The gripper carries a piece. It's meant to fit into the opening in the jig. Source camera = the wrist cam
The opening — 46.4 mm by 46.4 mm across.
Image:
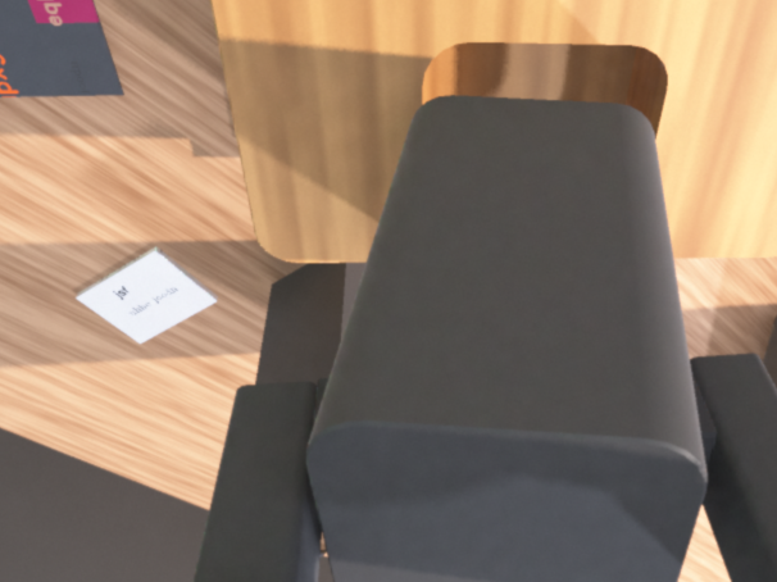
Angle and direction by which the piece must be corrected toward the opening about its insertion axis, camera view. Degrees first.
3° clockwise
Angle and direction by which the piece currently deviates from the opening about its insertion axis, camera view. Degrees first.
3° counterclockwise
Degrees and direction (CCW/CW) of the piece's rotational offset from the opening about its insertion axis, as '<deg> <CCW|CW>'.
3 CCW
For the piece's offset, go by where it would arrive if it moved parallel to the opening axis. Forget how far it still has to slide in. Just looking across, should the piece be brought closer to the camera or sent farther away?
closer
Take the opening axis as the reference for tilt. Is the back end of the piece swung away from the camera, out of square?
No
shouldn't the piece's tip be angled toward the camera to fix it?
yes
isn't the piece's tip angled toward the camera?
no
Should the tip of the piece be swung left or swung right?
It should be swung left.
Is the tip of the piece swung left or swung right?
It's swung right.
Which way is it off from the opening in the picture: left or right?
Left
